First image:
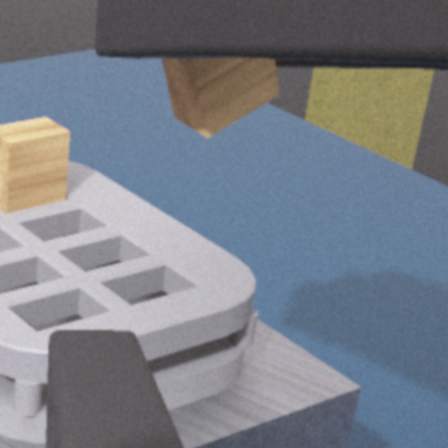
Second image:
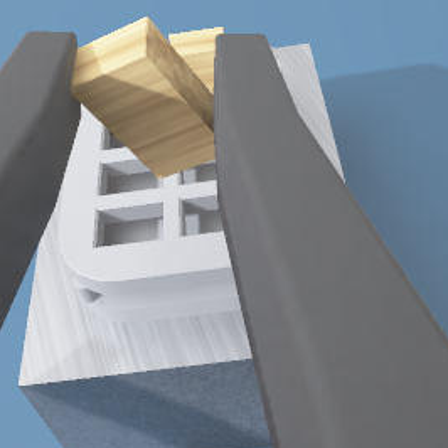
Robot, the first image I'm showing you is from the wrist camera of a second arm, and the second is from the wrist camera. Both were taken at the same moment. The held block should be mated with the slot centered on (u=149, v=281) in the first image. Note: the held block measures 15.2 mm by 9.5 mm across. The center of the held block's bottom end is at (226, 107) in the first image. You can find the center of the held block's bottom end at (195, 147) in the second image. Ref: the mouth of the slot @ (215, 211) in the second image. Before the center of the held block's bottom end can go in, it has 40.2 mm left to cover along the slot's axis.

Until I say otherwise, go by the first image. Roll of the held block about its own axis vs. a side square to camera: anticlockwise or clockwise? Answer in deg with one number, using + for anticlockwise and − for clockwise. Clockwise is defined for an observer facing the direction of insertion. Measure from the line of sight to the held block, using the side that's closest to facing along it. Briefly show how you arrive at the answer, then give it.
Across its lower end, its midline runs from (190, 128) to (261, 86)
Square to the camera, that would run from (182, 116) to (271, 97)
So it's rolled about 32° anticlockwise
Answer: 32
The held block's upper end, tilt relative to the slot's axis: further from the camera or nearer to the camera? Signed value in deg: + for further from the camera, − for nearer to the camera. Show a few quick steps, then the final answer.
If it were straight, the held block would be seen about 71° from end-on
It's seen about 56° from end-on
Its upper end leans 71 - 56 = 15° nearer to the camera, so its lower end points further from the camera
Answer: -15
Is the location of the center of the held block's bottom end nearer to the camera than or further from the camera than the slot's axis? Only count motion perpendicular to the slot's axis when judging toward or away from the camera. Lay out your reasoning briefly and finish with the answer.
The first image: lower end at (226, 107), slot at (149, 281)
The second image: lower end at (195, 147), slot at (215, 211)
Let g be the gap along the axis, d the offset away from the first image's camera, and s the offset to the right in the first image
s ≈ 10.1 mm
In the first image it looks 30.7 mm out along the axis: 0.89 g + 0.46 d - 0.01 s = 30.7
In the second image it looks -1.0 mm across the axis (right is positive): 0.74 d + 0.67 s = -1.0
Solving: g = 40.0 mm, d = -10.5 mm
Answer: Nearer
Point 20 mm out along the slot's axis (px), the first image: (159, 187)
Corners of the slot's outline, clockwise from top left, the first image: (99, 279), (166, 261), (199, 284), (131, 303)
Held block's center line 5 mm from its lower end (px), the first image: (222, 82)
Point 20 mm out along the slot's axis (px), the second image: (203, 157)
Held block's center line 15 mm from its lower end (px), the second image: (152, 101)
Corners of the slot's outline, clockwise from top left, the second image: (181, 197), (246, 189), (251, 225), (182, 234)
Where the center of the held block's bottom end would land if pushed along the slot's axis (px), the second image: (222, 263)
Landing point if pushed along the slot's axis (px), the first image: (199, 313)
